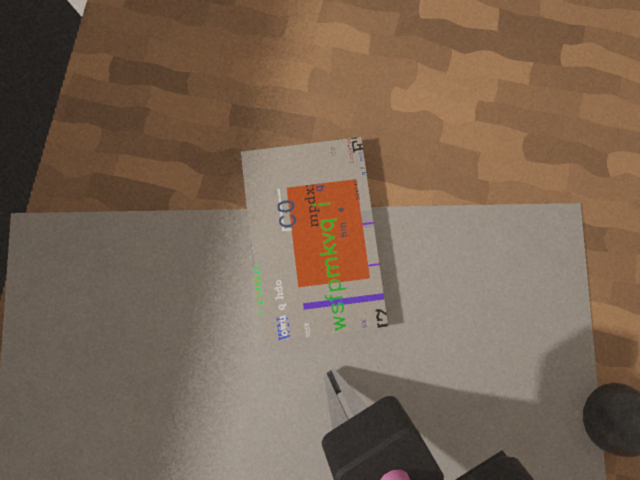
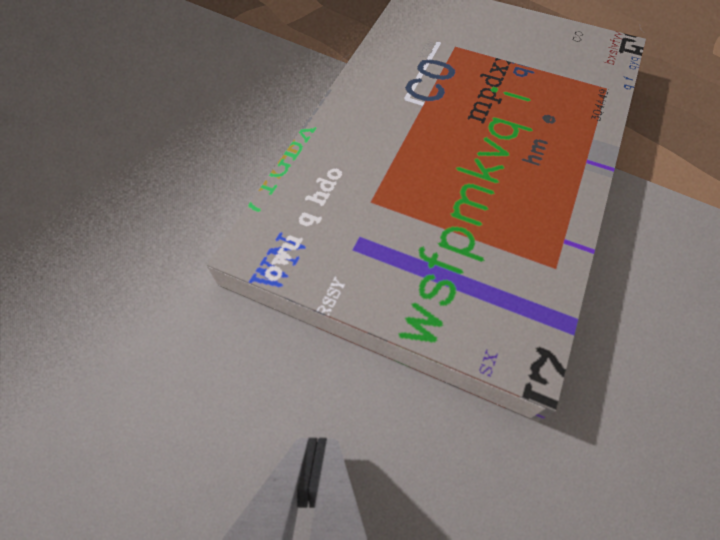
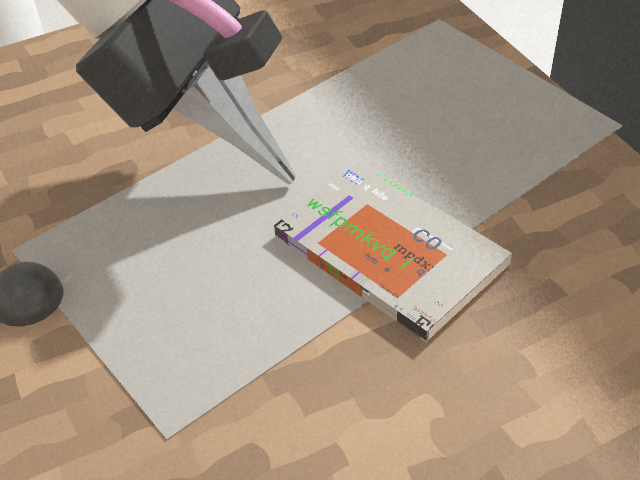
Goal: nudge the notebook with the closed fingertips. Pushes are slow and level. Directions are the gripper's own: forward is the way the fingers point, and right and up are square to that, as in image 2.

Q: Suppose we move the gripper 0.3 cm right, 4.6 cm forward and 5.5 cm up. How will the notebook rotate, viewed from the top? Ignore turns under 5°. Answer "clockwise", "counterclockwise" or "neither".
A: clockwise

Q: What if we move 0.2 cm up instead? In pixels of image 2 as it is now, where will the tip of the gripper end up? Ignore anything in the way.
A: (318, 435)
